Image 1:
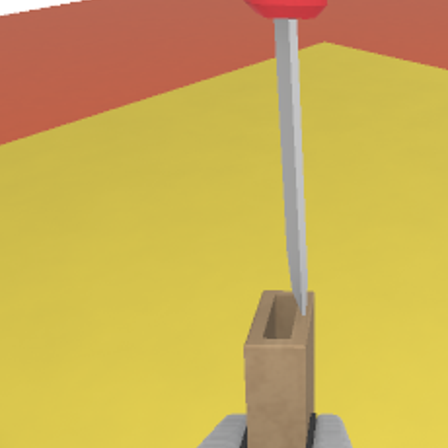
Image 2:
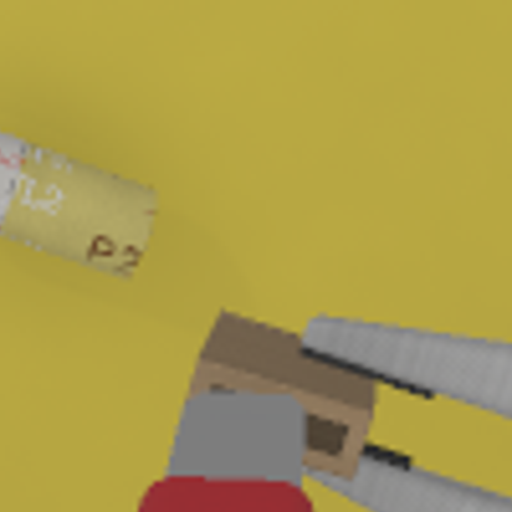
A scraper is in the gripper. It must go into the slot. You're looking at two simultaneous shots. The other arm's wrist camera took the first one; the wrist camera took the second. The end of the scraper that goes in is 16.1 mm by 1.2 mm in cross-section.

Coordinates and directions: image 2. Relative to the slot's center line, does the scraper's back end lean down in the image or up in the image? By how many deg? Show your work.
Tip at [247, 394]
30 mm back along its center line: [237, 462]
If it were straight, that would be at [227, 451]
The difference has a component of 10.7 px down in the image
At about 7.82 px/mm, that's 10.7 / 7.82 = 1.4 mm
Its back end leans asin(1.4 / 30) = 3° that way, so its tip points up in the image
So: down, 3°
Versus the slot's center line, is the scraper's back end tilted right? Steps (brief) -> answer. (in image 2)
Tip at [247, 394]
30 mm back along its center line: [237, 462]
If it were straight, that would be at [227, 451]
The difference has a component of 8.8 px right
At about 8.2 px/mm, that's 8.8 / 8.2 = 1.1 mm
Its back end leans asin(1.1 / 30) = 2° that way, so its tip points left
So: yes
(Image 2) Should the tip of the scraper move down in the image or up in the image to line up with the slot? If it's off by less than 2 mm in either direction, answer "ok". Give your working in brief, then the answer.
Tip at [247, 394], slot at [276, 421]
Gap along the axis ≈ 0.7 mm
Pushed straight in, it lands at [247, 393]
Its miss has a component of 28.3 px up in the image
Scale that way ≈ 6.98 px/mm
Offset = 28.3 / 6.98 = 4.1 mm
So: down
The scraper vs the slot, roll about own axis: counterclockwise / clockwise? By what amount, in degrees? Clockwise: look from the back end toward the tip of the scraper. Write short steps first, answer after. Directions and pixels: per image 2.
Across its tip, its midline runs from [203, 392] to [290, 396]
Matched to the slot, that would run from [204, 382] to [289, 407]
So it's rolled about 14° counterclockwise
So: counterclockwise, 14°
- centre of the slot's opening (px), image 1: [282, 315]
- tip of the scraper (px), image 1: [298, 302]
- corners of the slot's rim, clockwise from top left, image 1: [275, 295], [299, 295], [290, 338], [262, 338]
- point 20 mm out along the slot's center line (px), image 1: [280, 212]
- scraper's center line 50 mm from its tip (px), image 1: [285, 27]
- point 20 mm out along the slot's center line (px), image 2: [266, 459]
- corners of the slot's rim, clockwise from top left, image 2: [211, 383], [349, 425], [339, 458], [202, 416]
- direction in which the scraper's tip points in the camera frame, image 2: [-0.14, -0.37, 0.92]
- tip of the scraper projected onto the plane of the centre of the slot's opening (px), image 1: [298, 305]
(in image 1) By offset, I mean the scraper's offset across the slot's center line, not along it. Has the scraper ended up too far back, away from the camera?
Yes
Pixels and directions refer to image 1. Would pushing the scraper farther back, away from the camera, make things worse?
Yes
